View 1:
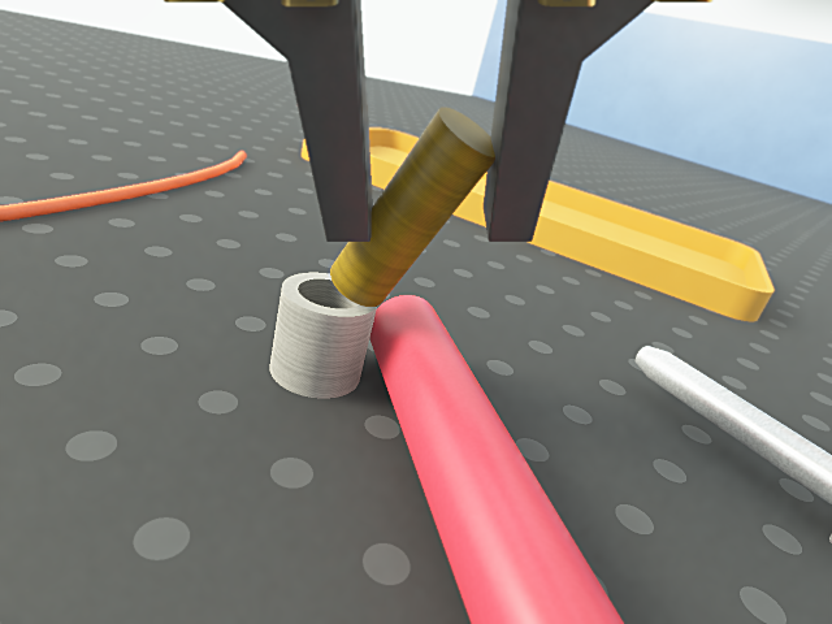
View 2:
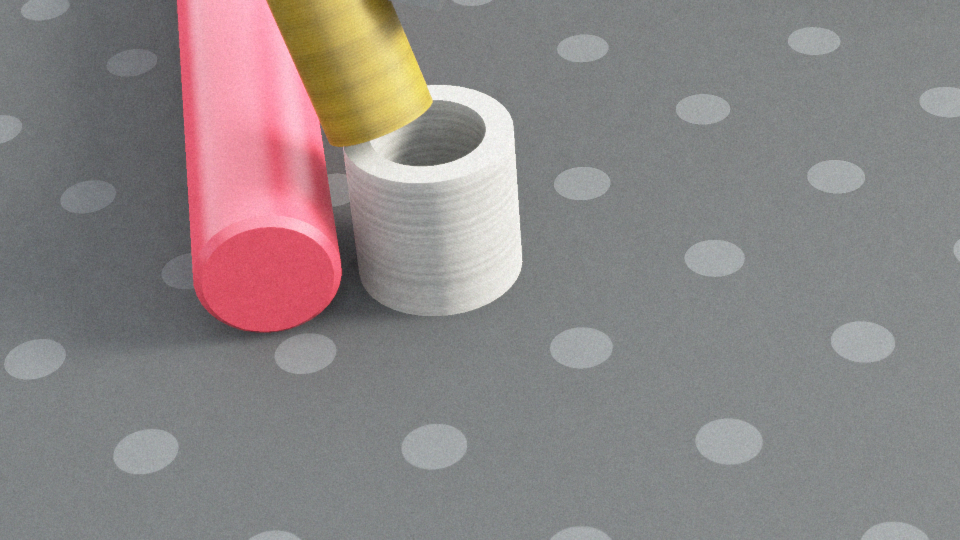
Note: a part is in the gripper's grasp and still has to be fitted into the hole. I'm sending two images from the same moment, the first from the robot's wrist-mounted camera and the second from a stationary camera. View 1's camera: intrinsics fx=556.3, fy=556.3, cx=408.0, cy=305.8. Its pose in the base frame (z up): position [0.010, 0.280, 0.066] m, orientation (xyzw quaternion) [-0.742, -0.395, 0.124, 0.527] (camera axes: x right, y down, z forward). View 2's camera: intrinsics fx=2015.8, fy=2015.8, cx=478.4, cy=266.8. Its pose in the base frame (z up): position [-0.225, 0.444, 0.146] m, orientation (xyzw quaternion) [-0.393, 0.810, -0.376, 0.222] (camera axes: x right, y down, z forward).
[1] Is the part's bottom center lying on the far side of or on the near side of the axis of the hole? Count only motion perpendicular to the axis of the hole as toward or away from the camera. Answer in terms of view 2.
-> near side
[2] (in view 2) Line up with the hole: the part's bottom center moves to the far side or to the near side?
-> far side
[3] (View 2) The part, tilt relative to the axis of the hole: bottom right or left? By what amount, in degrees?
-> right, 16.5°
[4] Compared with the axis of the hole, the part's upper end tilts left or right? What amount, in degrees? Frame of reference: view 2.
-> left, 16.5°
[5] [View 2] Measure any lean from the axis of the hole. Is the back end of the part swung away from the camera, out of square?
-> Yes
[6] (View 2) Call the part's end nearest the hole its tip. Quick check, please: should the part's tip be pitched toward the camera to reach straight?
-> No
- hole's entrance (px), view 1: x=330, y=293
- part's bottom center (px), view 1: x=357, y=283
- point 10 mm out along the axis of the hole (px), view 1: x=339, y=246
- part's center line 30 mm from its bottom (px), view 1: x=443, y=167
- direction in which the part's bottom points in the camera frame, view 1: [-0.54, 0.64, 0.55]
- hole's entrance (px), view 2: x=427, y=132
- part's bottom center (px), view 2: x=380, y=120
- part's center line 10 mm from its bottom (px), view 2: x=345, y=38
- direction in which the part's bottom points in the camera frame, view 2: [0.37, 0.86, 0.35]
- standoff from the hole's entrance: 2.7 mm
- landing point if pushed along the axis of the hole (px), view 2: x=382, y=140
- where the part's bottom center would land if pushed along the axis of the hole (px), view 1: x=355, y=295
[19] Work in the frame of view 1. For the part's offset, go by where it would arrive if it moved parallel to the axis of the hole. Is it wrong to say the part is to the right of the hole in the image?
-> No
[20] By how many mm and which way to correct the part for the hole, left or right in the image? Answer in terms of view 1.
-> 4.9 mm left
